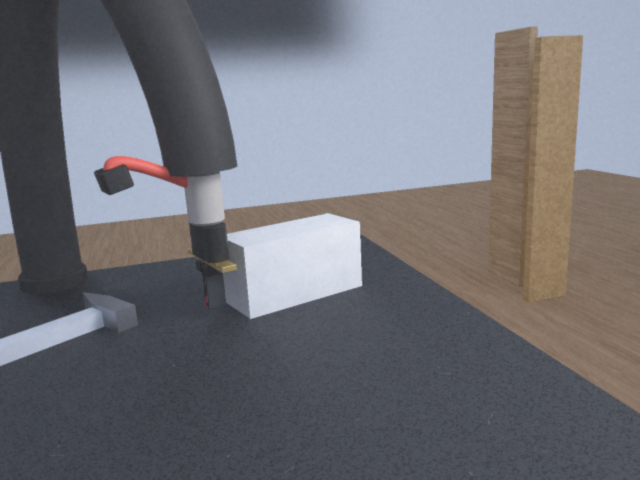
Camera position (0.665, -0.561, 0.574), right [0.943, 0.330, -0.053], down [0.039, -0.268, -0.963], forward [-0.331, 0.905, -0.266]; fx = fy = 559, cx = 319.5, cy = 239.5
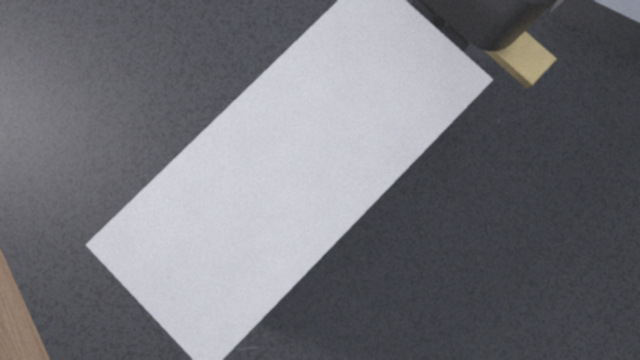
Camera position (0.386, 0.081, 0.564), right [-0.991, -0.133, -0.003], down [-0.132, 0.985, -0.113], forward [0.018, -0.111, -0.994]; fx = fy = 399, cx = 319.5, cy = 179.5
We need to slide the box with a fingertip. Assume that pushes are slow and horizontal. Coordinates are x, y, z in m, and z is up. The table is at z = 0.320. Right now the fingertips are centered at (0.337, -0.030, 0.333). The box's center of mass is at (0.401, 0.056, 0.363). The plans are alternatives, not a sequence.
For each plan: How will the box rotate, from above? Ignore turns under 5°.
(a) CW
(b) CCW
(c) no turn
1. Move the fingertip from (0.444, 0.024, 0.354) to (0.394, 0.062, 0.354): c
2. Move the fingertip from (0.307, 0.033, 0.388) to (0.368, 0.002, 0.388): b
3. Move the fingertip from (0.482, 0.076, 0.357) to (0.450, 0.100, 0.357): b
